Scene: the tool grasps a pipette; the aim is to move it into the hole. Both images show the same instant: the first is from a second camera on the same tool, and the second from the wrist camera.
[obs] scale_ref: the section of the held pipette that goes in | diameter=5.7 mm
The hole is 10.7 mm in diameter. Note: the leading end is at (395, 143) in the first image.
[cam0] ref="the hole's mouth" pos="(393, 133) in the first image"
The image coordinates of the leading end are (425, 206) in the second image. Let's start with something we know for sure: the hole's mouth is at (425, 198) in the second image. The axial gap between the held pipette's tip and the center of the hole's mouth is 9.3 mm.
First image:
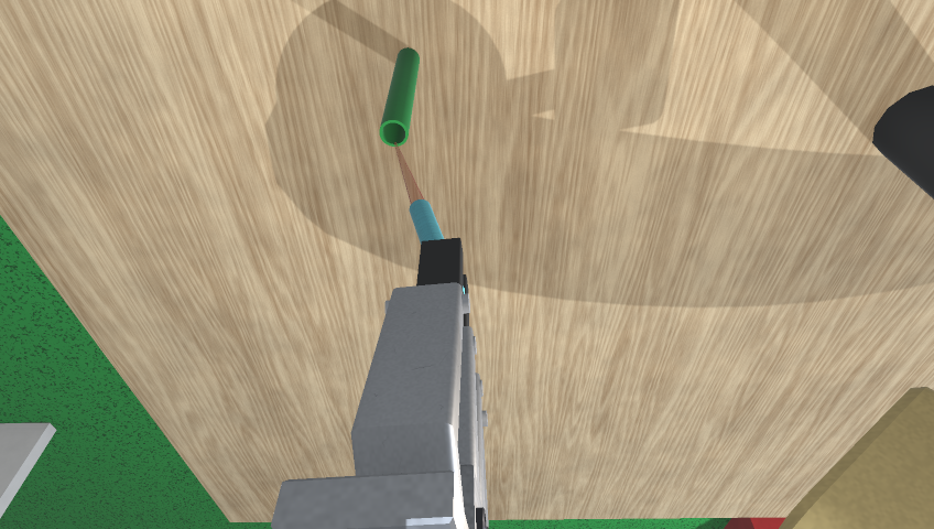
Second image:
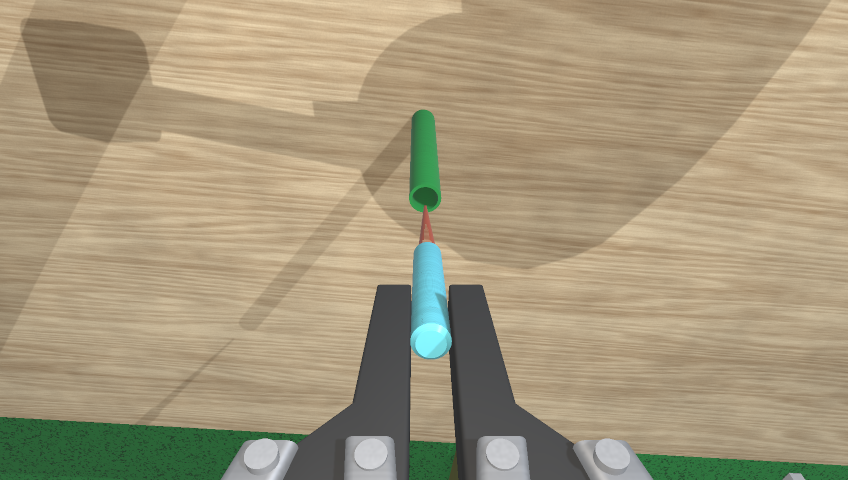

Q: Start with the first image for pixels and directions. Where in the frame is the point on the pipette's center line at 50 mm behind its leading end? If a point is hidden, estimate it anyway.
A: (417, 202)
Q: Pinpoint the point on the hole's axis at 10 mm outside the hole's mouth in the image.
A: (391, 144)
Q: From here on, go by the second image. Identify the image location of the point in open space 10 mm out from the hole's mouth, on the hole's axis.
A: (425, 210)
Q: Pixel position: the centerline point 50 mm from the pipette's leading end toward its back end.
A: (427, 250)
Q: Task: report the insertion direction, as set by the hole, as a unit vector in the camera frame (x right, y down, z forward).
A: [0.00, -0.56, 0.83]
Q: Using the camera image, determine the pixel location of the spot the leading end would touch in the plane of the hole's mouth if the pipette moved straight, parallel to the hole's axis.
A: (424, 195)
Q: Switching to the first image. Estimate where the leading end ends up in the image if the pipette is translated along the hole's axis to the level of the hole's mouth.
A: (397, 133)
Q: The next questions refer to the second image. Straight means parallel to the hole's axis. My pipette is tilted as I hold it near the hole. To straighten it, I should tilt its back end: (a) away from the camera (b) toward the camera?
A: a
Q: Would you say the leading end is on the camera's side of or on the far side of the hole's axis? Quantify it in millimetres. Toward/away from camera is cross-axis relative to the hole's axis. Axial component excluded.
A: camera's side, 1.6 mm
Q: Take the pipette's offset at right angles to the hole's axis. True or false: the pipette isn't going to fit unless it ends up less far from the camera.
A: False
